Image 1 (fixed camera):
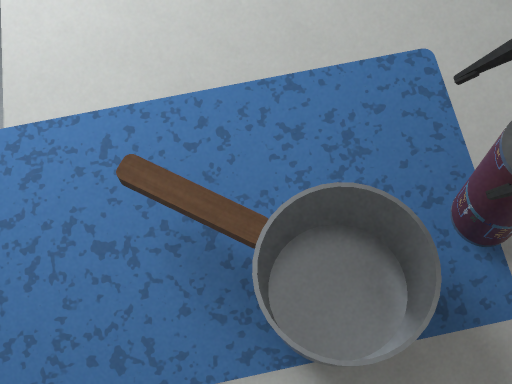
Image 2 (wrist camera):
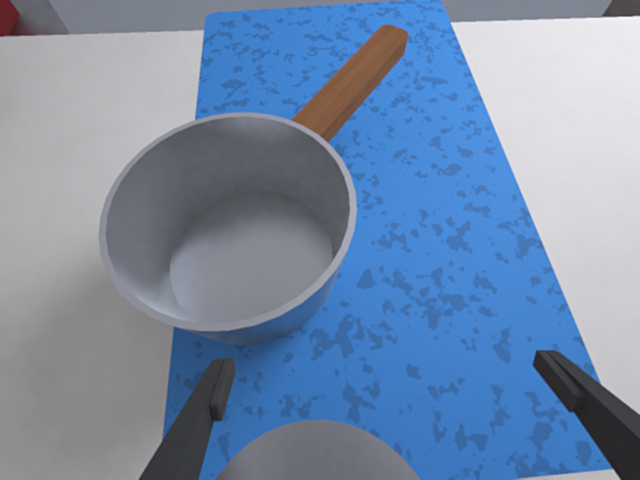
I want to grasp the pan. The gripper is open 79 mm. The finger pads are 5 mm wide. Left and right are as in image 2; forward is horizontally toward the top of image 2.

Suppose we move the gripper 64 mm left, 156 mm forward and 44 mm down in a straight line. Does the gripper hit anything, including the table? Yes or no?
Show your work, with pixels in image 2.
Path of the gripper's tip: [384, 360] to [238, 90]
Height above the table: 125 mm to 82 mm
Nothing is in the way.
Answer: No
